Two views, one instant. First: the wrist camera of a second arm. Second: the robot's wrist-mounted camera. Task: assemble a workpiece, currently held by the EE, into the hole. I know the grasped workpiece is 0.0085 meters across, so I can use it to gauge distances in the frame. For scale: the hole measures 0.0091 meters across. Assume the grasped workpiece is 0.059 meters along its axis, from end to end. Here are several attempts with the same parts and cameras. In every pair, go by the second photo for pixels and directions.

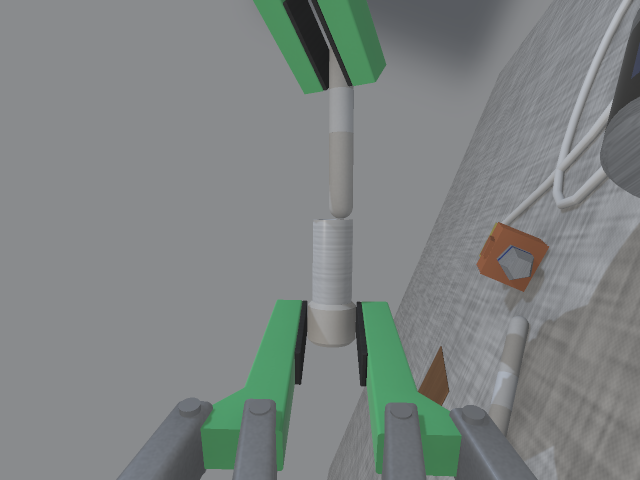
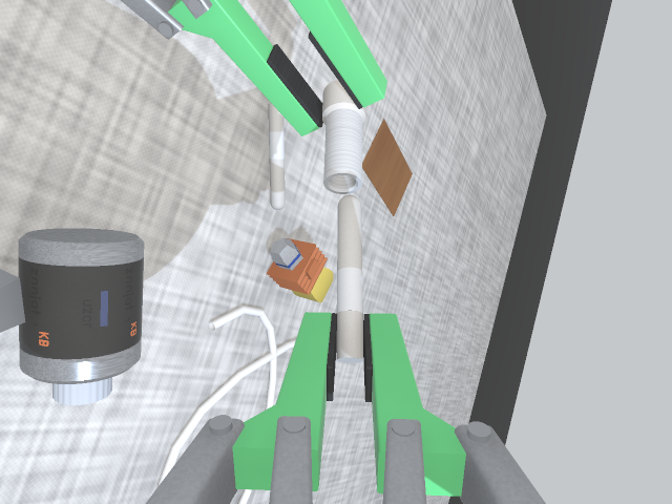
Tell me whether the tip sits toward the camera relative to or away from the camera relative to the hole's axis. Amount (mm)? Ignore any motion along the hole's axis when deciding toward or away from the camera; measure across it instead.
8.2 mm away

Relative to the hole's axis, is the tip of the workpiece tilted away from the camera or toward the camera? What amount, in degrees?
0.1° away

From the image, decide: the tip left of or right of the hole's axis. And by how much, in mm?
2.5 mm right
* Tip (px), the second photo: (349, 196)
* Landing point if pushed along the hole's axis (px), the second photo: (349, 196)
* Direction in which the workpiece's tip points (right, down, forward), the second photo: [0.01, -0.91, 0.42]

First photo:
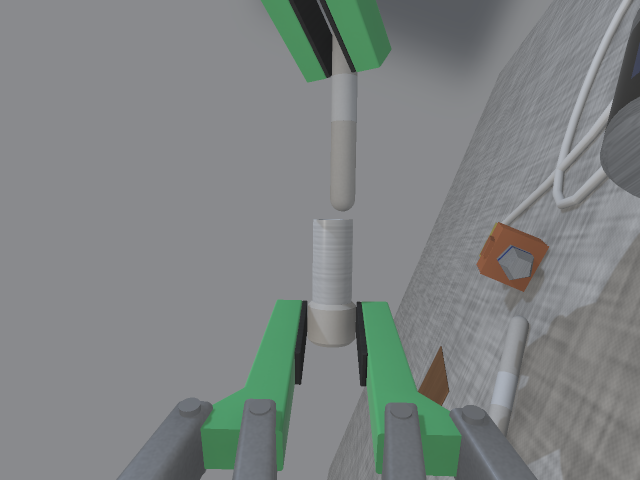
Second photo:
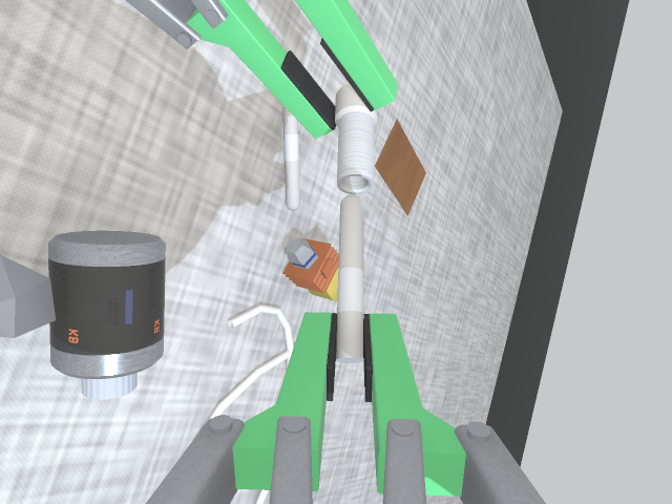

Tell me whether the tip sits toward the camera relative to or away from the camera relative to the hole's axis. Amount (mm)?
3.6 mm away

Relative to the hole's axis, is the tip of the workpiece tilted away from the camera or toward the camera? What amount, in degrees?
0.0°

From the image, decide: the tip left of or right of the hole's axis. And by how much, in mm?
1.2 mm left
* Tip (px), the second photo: (352, 196)
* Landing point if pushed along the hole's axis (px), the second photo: (352, 190)
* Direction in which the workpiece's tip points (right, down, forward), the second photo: [0.03, -0.91, 0.42]

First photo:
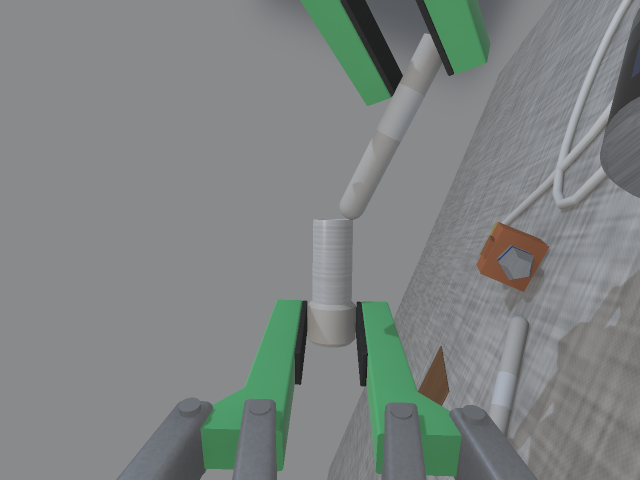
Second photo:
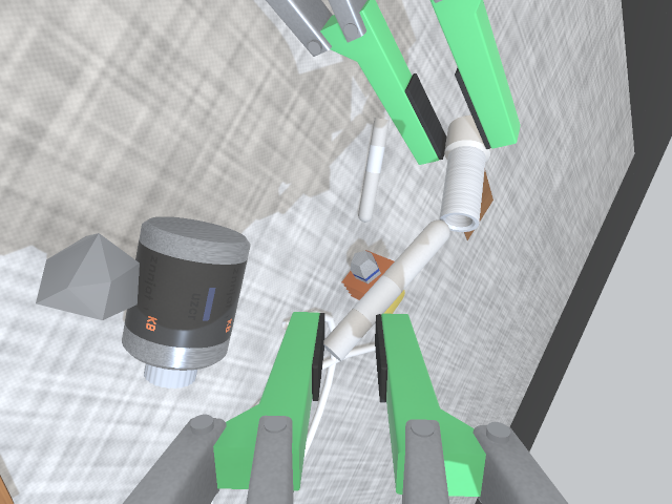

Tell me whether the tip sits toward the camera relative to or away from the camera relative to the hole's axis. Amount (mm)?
0.6 mm away

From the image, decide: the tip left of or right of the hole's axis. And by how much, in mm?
4.6 mm left
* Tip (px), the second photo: (444, 224)
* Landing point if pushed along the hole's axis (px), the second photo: (445, 222)
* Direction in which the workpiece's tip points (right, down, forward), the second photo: [0.67, -0.70, 0.27]

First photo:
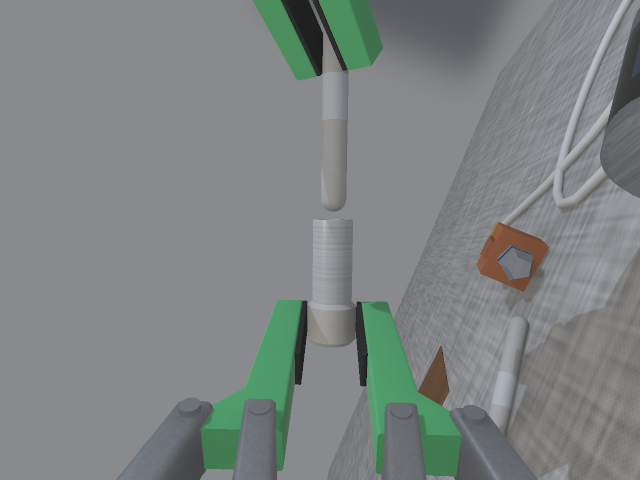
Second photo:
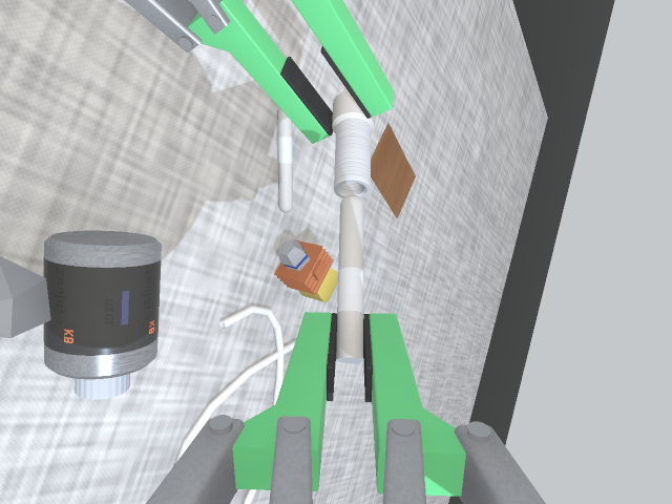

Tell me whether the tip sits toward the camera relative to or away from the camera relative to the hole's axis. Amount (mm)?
0.0 mm

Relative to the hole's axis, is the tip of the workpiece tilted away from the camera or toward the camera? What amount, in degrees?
0.0°

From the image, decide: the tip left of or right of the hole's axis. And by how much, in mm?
0.0 mm
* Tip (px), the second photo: (352, 196)
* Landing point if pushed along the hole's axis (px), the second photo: (352, 190)
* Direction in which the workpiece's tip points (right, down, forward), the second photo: [0.03, -0.91, 0.42]
